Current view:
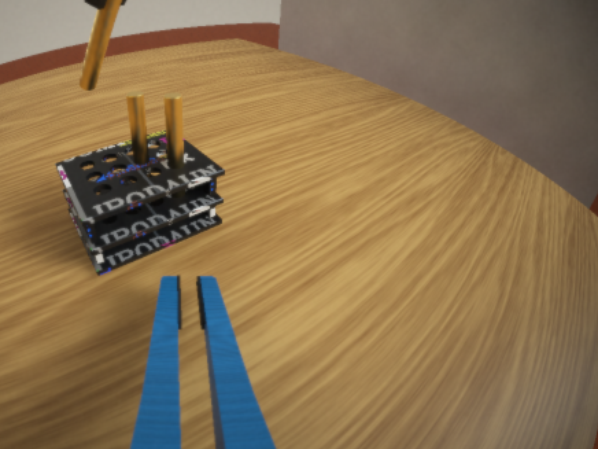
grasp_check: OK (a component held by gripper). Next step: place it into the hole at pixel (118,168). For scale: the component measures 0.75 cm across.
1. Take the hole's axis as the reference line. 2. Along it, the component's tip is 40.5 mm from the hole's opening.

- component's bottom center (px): (87, 85)
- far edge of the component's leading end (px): (87, 80)
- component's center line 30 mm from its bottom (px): (103, 23)
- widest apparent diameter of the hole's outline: 17 px
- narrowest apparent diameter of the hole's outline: 9 px
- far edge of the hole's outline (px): (117, 164)
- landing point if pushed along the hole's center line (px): (101, 166)
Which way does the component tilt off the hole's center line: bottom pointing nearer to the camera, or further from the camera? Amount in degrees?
further, 23°
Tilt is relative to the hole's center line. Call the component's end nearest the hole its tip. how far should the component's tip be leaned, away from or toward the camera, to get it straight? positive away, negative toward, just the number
-23°
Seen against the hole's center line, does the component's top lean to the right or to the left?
right
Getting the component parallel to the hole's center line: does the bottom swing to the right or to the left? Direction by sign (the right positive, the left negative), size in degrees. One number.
18
